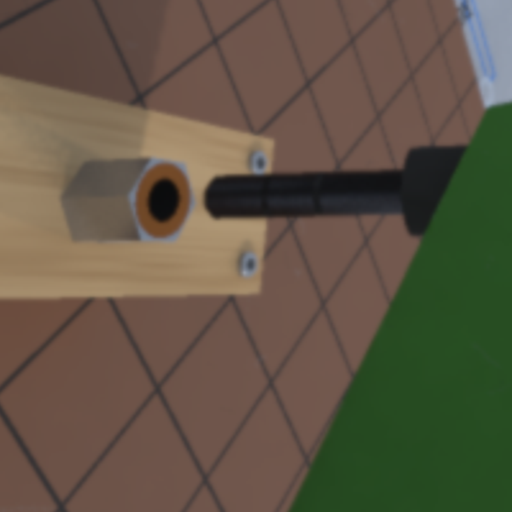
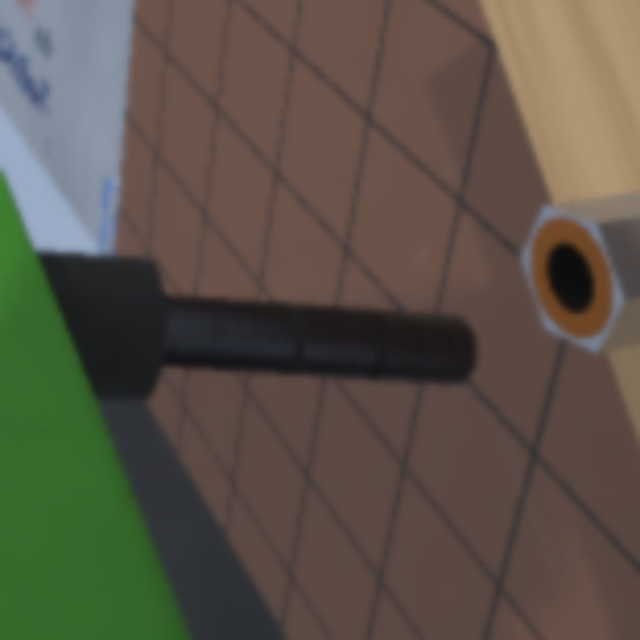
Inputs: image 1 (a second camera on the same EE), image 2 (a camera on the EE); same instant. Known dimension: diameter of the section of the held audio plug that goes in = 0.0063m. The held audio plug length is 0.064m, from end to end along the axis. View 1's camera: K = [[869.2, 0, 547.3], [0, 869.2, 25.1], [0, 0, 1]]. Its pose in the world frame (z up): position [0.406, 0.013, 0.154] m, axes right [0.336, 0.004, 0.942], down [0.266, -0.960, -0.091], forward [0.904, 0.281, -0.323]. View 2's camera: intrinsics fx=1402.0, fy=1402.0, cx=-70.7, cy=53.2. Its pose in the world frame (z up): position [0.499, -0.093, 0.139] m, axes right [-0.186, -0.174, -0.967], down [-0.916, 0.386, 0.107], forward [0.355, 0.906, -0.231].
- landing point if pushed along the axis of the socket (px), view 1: (139, 199)
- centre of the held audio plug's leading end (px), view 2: (466, 350)
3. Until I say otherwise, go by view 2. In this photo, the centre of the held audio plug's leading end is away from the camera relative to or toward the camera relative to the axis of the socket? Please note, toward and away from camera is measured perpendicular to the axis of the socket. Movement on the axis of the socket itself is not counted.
toward
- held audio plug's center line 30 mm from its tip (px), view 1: (413, 191)
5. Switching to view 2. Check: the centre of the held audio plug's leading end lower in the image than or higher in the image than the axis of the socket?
lower
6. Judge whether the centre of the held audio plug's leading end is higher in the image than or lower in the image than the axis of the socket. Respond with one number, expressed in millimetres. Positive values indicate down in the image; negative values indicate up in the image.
5
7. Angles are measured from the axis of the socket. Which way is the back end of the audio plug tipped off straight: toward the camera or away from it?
The back end is tipped away from the camera.
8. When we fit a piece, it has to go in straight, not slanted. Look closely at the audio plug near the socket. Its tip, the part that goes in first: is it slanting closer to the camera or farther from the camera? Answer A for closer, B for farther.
A
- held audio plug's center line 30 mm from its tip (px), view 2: (144, 329)
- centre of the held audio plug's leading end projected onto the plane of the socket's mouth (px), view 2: (590, 328)
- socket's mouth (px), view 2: (570, 277)
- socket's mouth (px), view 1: (163, 200)
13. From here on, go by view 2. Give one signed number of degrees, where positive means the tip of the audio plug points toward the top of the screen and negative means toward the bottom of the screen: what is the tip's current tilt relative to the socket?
-13
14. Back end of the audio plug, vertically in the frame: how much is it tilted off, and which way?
13°, up
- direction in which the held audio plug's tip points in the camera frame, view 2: [0.99, 0.09, 0.13]
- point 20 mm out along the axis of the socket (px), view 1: (272, 196)
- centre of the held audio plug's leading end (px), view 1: (210, 197)
